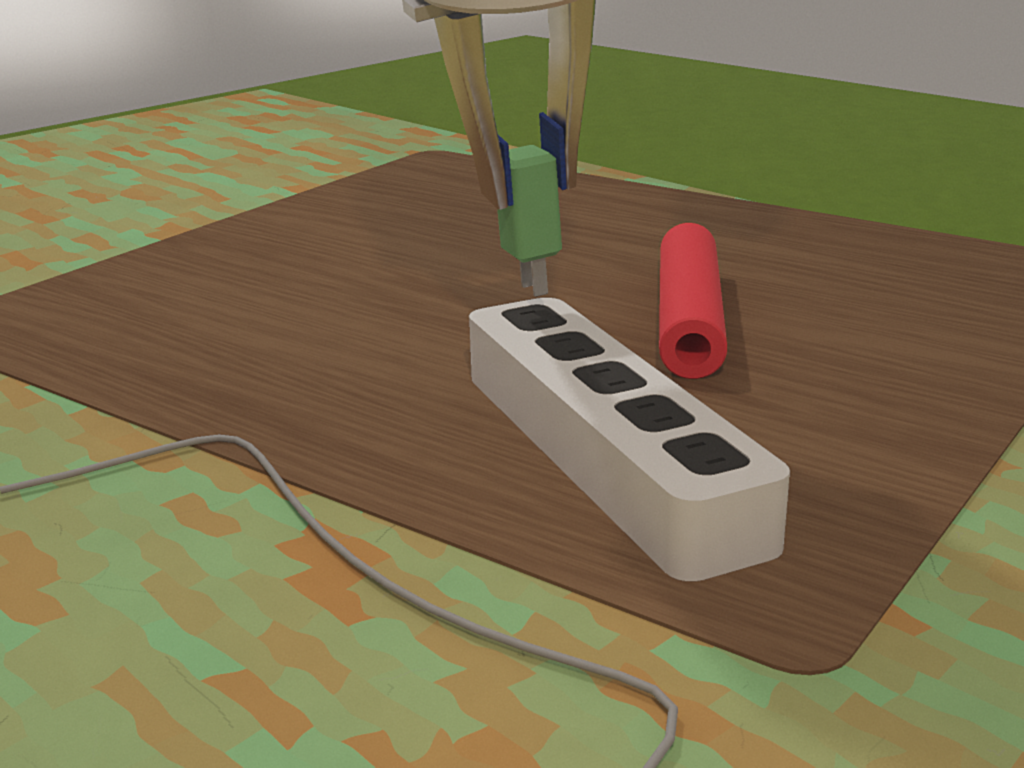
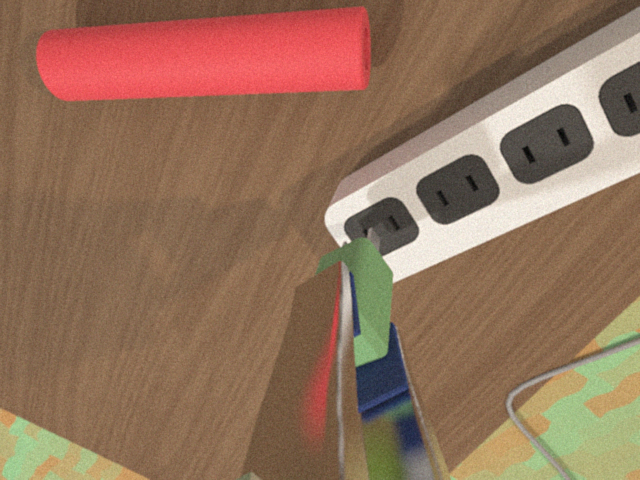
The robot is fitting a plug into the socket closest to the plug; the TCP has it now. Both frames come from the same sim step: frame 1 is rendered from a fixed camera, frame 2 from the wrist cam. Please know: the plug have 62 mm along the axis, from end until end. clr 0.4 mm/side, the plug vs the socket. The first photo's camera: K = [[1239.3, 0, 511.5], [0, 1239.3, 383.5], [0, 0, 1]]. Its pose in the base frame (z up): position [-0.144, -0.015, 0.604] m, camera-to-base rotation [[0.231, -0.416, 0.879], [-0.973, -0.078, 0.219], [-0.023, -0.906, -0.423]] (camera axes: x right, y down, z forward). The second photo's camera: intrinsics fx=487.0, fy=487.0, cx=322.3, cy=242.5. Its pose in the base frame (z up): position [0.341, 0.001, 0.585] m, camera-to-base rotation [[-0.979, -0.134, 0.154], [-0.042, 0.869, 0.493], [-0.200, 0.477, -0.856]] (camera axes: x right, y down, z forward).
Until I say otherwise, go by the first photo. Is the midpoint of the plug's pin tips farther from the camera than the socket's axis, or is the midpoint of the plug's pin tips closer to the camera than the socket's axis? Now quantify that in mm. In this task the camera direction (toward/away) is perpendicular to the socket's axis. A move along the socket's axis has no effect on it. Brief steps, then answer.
The first photo: tip at (534, 290), socket at (533, 317)
The second photo: tip at (361, 240), socket at (381, 229)
Let g be the gap along the axis, d the offset away from the first photo's camera, and s the offset to the right in the first photo
s ≈ 0.6 mm
In the first photo it looks 11.8 mm out along the axis: 0.93 g + 0.37 d = 11.8
In the second photo it looks -6.8 mm across the axis (right is positive): -0.95 d - 0.3 s = -6.8
Solving: g = 9.9 mm, d = 7.0 mm
Answer: farther, 7.0 mm
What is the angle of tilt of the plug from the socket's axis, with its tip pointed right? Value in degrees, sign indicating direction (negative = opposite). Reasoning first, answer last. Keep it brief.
Tip at (534, 290)
50 mm back along its center line: (525, 181)
If it were straight, that would be at (533, 179)
The difference has a component of 7.2 px left
At about 2.36 px/mm, that's 7.2 / 2.36 = 3.1 mm
Its tail end leans asin(3.1 / 50) = 4° that way, so its tip points right
Answer: 4
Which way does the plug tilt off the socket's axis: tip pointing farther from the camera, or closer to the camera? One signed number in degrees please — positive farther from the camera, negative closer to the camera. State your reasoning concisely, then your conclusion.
If it were straight, the plug would be seen about 69° from end-on
It's seen about 68° from end-on
Its tail end leans 69 - 68 = 1° closer to the camera, so its tip points farther from the camera
Answer: 1
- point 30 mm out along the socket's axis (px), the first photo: (532, 252)
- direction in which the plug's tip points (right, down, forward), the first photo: [0.08, 0.89, 0.44]
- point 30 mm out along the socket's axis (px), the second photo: (373, 266)
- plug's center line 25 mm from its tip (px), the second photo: (354, 276)
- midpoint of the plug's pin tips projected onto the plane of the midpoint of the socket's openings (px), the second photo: (364, 229)
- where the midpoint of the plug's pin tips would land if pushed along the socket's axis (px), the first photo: (535, 311)
